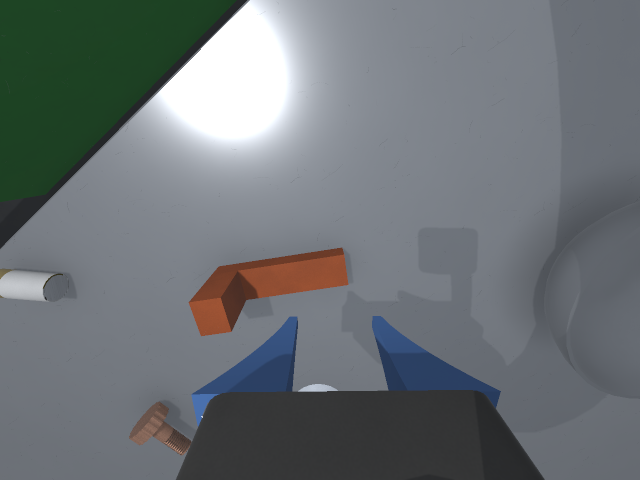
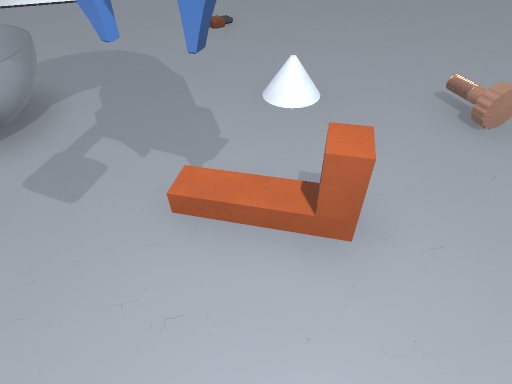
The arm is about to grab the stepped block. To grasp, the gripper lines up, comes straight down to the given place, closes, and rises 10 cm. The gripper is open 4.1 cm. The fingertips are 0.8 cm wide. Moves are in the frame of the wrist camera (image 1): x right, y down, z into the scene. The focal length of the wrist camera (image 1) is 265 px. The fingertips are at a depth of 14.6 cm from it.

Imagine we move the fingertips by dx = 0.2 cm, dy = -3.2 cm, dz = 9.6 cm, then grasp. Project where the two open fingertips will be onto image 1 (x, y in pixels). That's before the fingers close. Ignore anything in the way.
(308, 253) and (353, 253)

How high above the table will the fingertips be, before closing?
0.9 cm

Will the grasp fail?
Yes.

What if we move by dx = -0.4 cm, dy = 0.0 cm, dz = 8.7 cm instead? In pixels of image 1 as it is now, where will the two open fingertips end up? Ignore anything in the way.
(302, 290) and (348, 290)

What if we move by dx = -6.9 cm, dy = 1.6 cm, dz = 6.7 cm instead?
(219, 315) and (270, 315)
